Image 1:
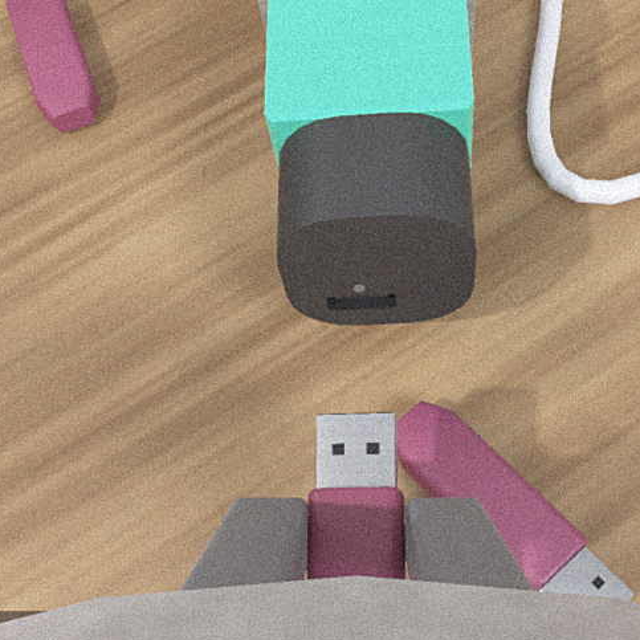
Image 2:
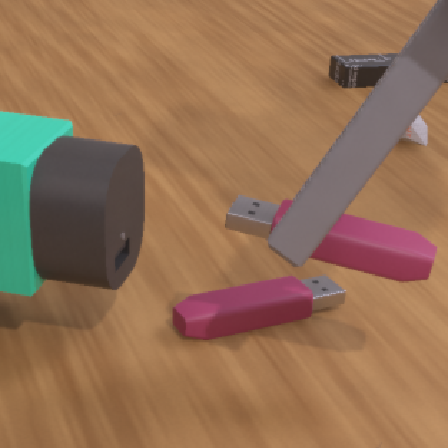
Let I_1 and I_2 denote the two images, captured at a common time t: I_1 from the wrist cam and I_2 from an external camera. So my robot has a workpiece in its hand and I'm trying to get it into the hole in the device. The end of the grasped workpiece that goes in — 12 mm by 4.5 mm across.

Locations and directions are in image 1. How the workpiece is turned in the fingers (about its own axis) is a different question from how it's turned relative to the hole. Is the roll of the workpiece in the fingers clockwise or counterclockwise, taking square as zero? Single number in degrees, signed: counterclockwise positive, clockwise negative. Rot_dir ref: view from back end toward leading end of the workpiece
6
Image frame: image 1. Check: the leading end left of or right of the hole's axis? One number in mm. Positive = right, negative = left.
-1
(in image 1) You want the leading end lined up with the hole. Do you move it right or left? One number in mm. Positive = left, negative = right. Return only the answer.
-1
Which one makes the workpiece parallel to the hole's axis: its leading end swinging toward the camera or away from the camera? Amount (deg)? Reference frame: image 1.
away, 6 degrees
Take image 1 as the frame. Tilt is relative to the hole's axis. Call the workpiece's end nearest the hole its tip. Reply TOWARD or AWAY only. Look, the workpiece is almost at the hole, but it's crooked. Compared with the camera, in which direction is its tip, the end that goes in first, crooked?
TOWARD
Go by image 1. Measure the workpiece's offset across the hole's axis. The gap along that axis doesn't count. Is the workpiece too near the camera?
Yes
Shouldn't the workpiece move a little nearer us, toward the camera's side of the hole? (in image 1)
No
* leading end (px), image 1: (357, 416)
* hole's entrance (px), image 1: (361, 302)
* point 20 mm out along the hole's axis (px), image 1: (363, 402)
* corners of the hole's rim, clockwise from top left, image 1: (325, 297), (395, 293), (396, 307), (328, 311)
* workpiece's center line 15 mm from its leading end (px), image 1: (357, 512)
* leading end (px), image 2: (231, 211)
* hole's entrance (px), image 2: (122, 254)
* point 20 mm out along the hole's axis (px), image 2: (193, 265)
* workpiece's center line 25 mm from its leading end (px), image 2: (325, 235)
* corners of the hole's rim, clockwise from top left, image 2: (129, 236), (129, 253), (115, 273), (114, 255)
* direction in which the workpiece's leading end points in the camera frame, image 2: [-0.96, -0.27, 0.11]
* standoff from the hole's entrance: 30 mm
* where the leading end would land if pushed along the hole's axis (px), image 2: (121, 195)
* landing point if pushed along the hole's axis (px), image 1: (354, 252)
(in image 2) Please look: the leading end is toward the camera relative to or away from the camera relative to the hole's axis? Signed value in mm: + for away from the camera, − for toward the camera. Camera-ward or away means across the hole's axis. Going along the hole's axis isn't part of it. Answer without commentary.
-7
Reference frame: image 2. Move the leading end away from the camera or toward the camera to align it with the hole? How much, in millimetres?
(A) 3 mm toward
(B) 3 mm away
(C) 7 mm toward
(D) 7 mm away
D
